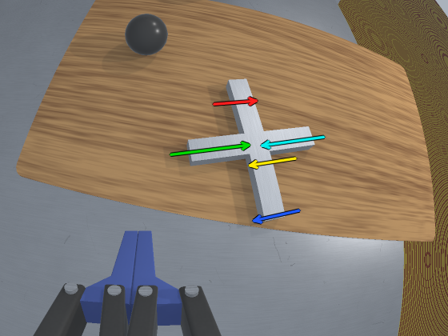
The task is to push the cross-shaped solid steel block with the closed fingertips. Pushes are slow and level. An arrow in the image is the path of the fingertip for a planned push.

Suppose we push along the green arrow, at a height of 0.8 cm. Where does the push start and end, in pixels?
From (171, 154) to (248, 145)

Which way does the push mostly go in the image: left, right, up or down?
right

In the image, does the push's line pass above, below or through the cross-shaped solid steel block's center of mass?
Through it

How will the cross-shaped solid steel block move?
It slides along with almost no turn.
